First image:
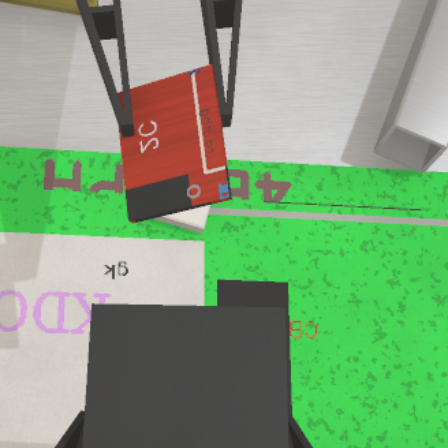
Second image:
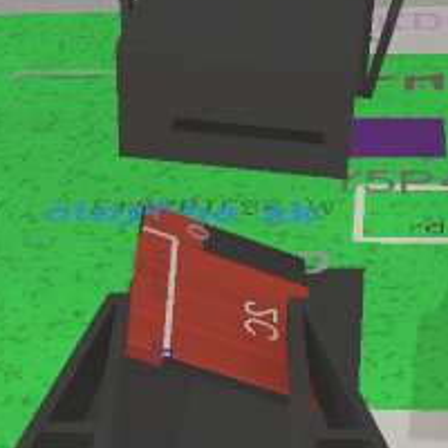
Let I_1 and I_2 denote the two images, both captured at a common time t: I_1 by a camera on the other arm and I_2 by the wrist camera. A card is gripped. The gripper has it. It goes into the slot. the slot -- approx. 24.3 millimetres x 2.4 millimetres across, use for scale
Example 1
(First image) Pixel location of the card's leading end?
(179, 210)
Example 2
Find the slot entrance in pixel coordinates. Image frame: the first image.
(176, 326)
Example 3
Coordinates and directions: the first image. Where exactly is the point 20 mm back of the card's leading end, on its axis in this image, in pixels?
(169, 128)
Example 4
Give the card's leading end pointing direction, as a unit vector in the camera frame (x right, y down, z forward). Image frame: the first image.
[0.11, 0.97, -0.20]
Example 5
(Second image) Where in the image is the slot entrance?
(247, 131)
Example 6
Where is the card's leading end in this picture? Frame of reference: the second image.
(223, 235)
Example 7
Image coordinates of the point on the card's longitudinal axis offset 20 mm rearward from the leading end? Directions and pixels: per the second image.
(222, 319)
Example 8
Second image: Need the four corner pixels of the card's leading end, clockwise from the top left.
(146, 201), (304, 257), (298, 269), (140, 213)
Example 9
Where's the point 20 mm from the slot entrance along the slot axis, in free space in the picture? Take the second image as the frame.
(229, 205)
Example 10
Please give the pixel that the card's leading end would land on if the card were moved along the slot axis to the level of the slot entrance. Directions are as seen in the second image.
(248, 131)
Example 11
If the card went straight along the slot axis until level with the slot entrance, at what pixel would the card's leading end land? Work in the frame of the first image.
(176, 326)
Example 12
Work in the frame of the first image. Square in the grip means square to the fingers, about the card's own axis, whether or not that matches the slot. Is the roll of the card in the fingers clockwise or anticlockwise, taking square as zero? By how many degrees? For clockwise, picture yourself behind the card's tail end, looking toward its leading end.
21° clockwise
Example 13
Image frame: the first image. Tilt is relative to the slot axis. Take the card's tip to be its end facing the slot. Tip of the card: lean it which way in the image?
Left
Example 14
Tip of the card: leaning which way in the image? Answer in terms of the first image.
Right
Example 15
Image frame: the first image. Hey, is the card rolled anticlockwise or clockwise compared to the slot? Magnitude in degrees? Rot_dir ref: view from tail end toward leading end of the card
21° clockwise
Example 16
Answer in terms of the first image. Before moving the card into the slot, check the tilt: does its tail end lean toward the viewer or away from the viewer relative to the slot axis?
toward
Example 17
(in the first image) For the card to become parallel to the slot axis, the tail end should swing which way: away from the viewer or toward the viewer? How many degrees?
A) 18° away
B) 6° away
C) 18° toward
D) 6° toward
B
